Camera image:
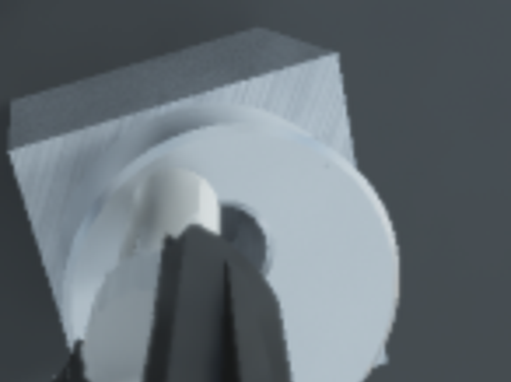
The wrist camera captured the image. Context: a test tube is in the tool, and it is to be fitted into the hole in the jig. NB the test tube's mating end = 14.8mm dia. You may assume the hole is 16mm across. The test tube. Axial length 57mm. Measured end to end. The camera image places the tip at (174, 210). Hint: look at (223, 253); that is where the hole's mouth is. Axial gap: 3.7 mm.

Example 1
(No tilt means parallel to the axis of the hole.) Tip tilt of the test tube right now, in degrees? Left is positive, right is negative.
-10°
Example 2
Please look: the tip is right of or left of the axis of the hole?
Left
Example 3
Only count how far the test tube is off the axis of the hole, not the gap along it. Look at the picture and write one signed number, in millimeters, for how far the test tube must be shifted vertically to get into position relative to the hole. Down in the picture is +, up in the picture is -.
+8.5 mm
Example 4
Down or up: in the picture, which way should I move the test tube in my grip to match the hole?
down
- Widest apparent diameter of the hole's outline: 92 px
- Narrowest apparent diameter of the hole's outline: 86 px
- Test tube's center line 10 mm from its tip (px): (172, 230)
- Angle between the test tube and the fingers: 0°
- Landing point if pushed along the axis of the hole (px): (171, 205)
